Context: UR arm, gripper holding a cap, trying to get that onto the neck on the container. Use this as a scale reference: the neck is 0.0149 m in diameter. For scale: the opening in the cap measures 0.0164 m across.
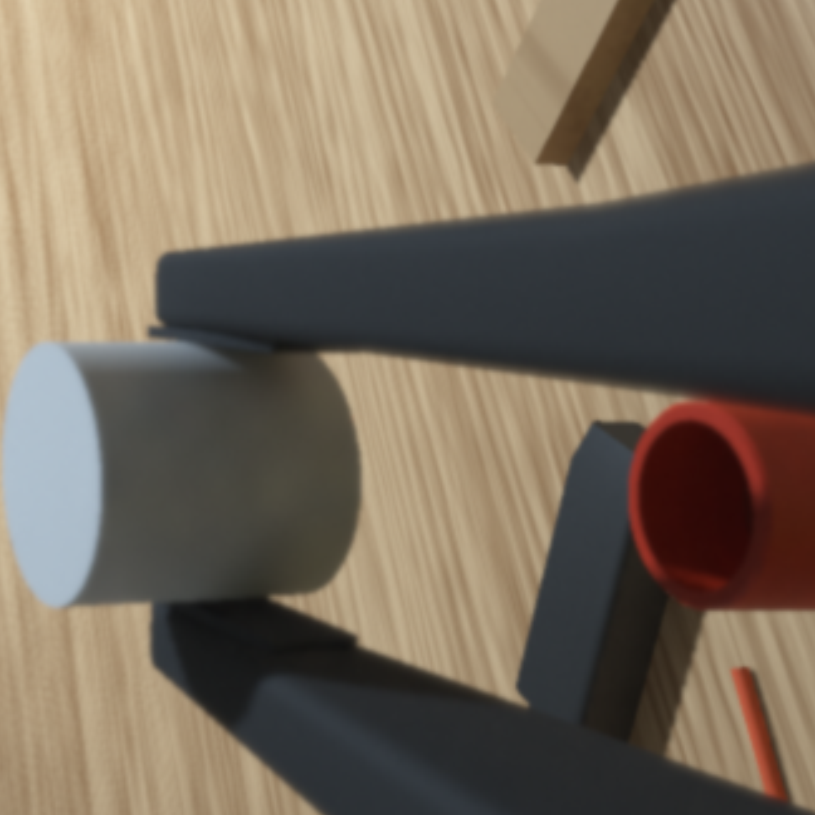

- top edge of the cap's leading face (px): (286, 342)
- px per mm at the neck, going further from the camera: 9.5
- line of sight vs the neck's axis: 53 degrees
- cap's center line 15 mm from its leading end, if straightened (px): (113, 464)
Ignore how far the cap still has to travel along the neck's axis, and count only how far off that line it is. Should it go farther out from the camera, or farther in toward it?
Farther in toward the camera, 17.0 mm.
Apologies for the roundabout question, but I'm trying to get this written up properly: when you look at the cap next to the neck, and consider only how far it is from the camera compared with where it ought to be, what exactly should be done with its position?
Move it closer to the camera
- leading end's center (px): (293, 466)
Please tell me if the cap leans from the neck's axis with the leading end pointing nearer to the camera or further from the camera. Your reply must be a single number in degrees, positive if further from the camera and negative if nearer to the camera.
5
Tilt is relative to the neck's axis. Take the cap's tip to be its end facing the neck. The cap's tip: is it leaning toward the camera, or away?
away
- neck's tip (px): (692, 504)
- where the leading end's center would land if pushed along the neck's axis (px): (549, 469)
